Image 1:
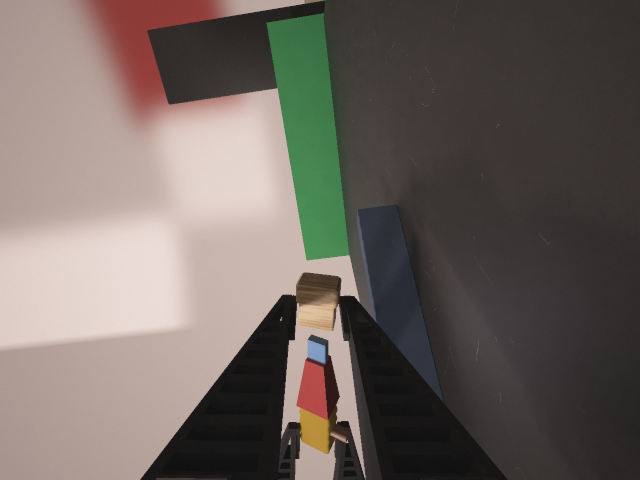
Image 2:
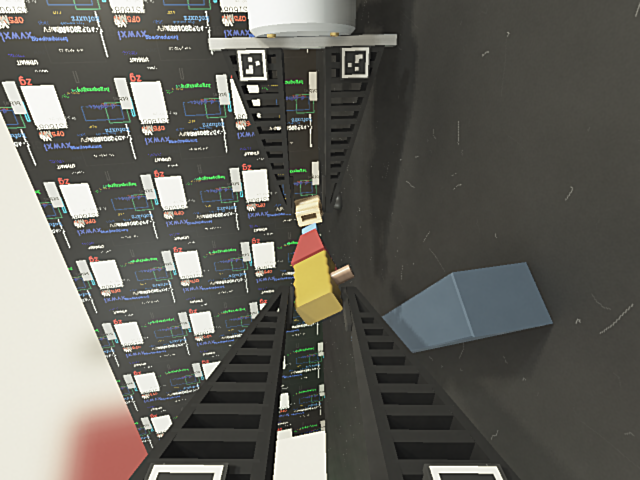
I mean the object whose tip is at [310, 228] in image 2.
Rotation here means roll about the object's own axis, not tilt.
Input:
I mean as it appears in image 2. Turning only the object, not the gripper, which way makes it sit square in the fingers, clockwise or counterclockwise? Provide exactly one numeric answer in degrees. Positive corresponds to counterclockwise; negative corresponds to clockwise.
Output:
-30.0
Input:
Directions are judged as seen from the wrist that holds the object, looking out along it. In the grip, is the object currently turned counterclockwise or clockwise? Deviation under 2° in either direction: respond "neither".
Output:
counterclockwise
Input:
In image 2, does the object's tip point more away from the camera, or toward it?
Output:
away
